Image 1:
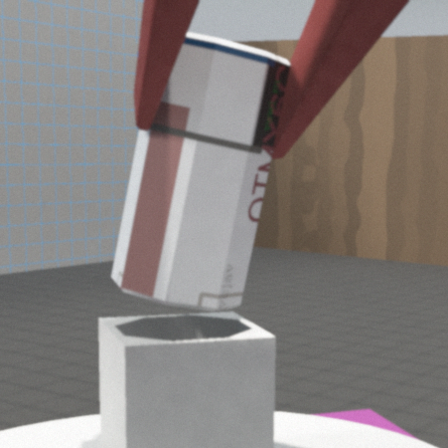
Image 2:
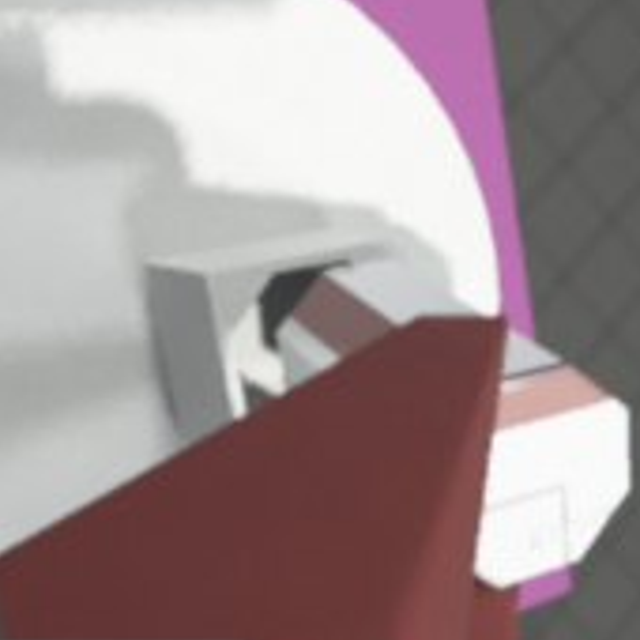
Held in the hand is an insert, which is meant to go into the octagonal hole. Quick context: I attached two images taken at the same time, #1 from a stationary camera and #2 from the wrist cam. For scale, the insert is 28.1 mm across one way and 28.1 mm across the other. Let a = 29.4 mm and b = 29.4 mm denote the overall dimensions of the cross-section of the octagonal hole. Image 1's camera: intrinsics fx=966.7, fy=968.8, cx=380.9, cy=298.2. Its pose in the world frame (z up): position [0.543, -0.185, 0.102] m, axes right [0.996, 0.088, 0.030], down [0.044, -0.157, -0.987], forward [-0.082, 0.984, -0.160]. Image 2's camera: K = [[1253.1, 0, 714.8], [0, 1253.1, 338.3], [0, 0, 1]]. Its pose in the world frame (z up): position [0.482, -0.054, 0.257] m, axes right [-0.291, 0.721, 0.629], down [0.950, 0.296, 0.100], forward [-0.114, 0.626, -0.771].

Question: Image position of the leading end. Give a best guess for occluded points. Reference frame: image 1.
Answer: (175, 294)
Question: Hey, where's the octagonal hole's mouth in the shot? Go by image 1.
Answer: (184, 327)
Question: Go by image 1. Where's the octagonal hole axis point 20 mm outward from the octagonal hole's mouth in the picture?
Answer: (183, 240)
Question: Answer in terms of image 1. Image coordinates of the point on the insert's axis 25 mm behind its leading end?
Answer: (196, 189)
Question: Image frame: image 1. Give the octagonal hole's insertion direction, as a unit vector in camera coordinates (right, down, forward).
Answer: [-0.03, 0.99, 0.16]
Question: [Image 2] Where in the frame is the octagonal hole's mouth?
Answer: (327, 353)
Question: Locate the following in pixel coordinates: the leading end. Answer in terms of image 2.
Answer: (366, 346)
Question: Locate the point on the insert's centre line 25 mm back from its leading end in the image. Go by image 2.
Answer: (430, 396)
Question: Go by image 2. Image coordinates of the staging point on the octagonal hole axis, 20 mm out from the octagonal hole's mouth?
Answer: (378, 367)
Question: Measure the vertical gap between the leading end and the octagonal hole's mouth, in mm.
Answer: 7.0
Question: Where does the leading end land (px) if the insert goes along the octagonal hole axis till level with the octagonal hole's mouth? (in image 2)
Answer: (348, 341)
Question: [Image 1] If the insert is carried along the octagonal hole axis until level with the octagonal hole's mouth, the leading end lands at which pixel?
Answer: (175, 324)
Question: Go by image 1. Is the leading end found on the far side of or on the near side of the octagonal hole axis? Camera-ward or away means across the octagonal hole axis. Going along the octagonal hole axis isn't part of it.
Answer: Far side
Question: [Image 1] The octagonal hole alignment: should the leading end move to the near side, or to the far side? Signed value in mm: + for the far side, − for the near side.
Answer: -3.6
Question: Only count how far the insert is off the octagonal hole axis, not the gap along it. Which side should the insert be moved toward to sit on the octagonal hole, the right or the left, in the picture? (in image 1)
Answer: right
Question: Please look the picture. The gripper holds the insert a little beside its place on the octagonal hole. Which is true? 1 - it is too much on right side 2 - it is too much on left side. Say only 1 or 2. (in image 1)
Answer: 2
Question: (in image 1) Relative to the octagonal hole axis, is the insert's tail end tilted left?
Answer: No
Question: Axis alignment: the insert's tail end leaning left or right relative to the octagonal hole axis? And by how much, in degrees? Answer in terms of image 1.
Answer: 11° right
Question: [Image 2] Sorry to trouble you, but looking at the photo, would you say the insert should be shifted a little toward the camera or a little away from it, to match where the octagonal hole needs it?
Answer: toward
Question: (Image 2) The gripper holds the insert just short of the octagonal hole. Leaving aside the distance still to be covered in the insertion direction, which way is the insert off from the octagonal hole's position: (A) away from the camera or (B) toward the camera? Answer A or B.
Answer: A
